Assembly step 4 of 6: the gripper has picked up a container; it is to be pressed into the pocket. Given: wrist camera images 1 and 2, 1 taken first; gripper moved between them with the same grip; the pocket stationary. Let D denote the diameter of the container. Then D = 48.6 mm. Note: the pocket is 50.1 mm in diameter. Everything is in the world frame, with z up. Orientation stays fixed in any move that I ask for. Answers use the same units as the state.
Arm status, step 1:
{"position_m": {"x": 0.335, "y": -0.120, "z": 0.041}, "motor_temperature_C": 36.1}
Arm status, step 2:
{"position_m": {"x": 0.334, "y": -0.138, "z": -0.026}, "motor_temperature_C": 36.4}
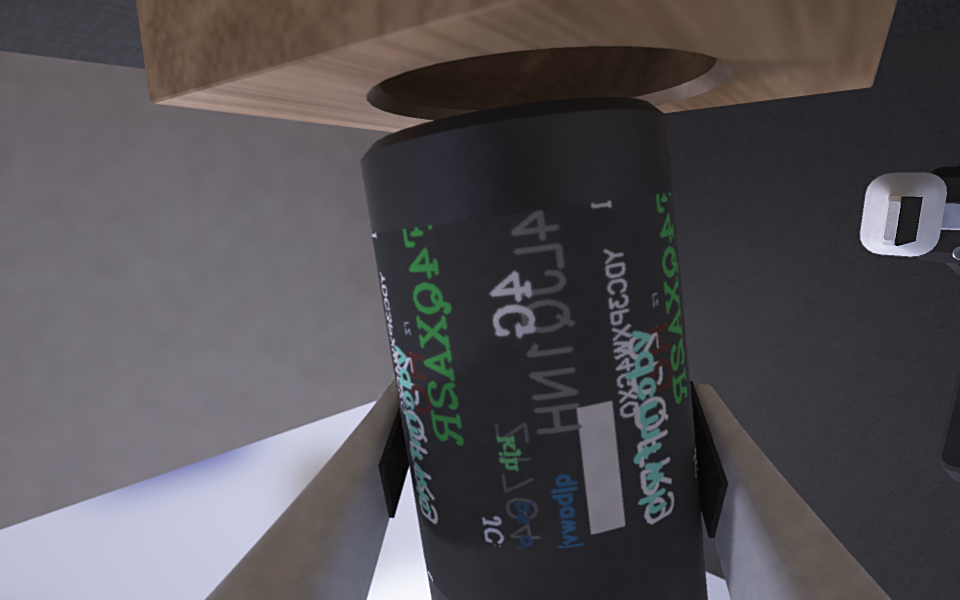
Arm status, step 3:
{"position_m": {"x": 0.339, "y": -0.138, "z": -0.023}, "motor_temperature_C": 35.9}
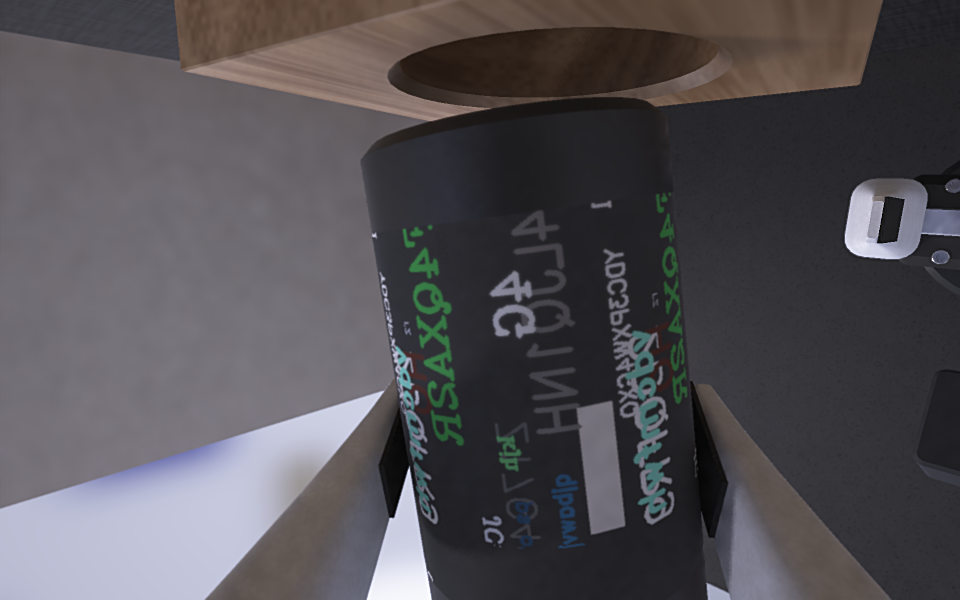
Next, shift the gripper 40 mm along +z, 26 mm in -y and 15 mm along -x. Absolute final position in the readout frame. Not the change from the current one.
{"x": 0.324, "y": -0.164, "z": 0.017}
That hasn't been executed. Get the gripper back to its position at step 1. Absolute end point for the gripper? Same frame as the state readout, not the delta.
{"x": 0.335, "y": -0.120, "z": 0.041}
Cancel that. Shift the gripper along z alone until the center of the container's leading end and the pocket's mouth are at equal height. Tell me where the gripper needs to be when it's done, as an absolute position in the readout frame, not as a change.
{"x": 0.339, "y": -0.138, "z": -0.032}
